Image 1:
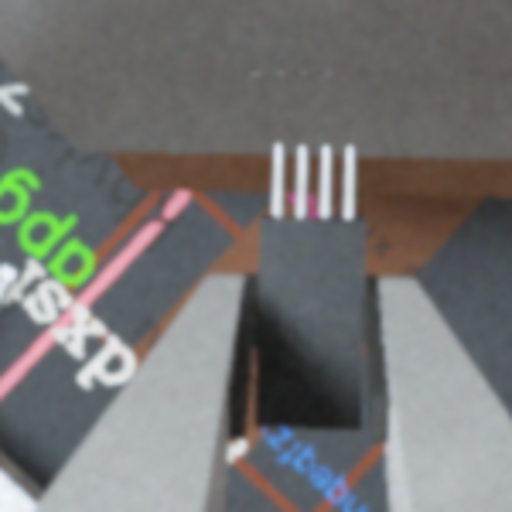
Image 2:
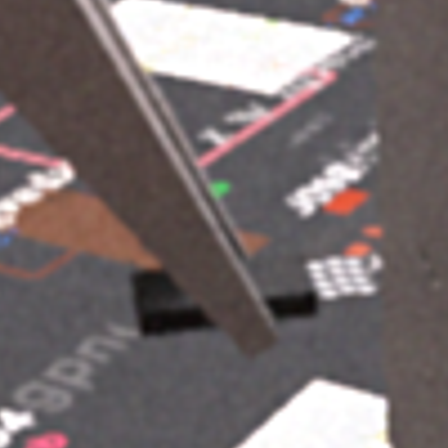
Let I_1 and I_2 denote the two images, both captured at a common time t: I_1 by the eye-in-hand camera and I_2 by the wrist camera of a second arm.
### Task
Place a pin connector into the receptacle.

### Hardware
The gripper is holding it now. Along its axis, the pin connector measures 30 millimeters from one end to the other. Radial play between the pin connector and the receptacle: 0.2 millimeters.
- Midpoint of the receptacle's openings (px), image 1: (288, 73)
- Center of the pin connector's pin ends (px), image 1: (315, 147)
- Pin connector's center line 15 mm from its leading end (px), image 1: (311, 287)
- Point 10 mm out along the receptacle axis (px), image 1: (286, 165)
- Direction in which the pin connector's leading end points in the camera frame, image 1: [0.03, -1.00, 0.06]
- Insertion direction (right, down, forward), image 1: [0.02, -1.00, 0.06]
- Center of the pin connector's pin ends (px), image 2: (370, 275)
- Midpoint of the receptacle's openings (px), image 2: (428, 266)
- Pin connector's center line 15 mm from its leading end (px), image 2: (253, 289)
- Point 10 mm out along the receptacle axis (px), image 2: (352, 276)
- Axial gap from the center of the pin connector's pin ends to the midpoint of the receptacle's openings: 8.3 mm
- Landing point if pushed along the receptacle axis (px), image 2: (433, 267)
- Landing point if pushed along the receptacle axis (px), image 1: (316, 70)

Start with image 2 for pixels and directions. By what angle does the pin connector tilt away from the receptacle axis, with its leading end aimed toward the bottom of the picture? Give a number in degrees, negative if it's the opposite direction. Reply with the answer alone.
0.4

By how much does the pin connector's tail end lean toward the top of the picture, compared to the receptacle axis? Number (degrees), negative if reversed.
0.4

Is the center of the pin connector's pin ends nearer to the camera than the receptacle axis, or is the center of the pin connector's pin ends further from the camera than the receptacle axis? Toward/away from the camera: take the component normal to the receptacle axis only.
Nearer

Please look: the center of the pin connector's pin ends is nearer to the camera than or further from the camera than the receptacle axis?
Nearer
